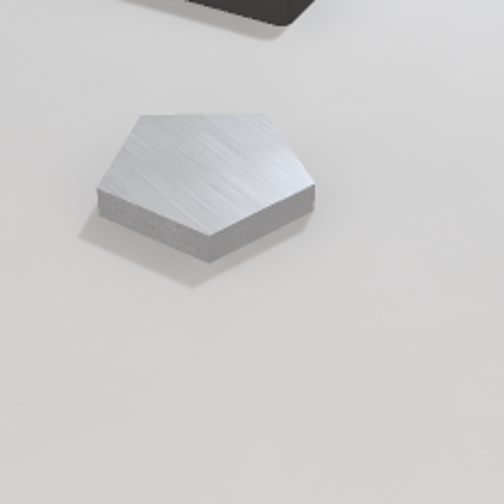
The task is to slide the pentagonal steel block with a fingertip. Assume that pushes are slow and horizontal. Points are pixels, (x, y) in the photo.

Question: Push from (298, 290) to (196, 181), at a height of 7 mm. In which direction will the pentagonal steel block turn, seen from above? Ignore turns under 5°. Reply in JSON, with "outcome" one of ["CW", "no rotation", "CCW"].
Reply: {"outcome": "CW"}
